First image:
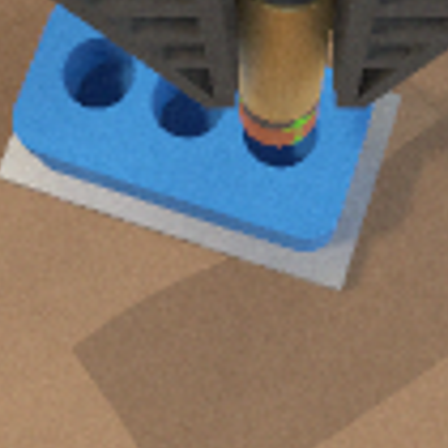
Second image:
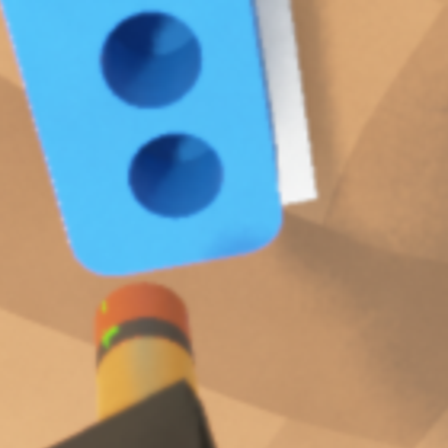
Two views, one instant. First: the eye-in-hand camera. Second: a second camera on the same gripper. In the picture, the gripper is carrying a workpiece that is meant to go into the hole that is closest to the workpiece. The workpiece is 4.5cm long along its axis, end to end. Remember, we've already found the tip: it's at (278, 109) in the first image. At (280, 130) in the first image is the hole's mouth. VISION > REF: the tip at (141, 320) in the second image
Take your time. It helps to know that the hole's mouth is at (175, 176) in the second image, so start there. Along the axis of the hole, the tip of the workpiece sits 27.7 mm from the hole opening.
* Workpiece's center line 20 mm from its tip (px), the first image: (282, 53)
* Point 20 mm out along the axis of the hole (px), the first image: (279, 97)
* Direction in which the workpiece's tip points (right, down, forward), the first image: [-0.03, 0.31, 0.95]
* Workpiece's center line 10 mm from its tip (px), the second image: (145, 375)
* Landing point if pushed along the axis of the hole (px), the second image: (149, 188)
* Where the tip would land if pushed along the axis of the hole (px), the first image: (279, 153)
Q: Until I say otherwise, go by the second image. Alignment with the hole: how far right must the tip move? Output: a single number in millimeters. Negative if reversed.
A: 3.2
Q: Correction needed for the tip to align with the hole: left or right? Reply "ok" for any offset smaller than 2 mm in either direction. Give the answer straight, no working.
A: Right
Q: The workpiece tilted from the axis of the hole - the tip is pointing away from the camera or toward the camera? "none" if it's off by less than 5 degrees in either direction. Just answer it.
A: none
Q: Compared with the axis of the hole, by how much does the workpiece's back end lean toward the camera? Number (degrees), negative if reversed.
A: 1
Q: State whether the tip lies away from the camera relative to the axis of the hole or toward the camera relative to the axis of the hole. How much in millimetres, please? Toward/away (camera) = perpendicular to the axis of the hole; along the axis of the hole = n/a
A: 1.8 mm away
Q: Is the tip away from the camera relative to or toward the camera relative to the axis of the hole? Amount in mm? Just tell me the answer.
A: 1.8 mm away
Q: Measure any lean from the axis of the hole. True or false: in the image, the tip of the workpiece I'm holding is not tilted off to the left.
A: False
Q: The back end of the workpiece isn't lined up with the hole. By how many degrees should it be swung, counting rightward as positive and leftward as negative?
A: -5°
